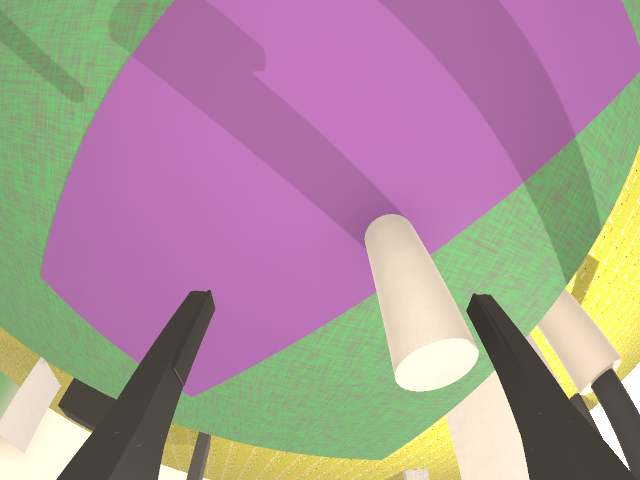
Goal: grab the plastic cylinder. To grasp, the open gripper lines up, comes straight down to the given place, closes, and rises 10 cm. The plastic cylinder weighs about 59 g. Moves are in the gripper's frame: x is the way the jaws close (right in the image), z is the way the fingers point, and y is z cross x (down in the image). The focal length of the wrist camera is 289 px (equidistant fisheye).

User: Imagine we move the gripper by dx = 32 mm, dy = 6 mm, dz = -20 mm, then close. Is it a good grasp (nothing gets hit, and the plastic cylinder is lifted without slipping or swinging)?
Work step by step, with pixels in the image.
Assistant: Open fingertips: (289, 354) and (540, 337)
Their height above the table: 84 mm
Way in: clear.
The fingers overlap it by 9 mm from their tips.
Width at the pads: 29 mm
Once gripped, the pads press on it head-on.
Weight: about 59 g
Center of mass: (408, 285), 2 mm horizontally from the middle of where it's gripped
The pads can hold that.
Answer: Yes
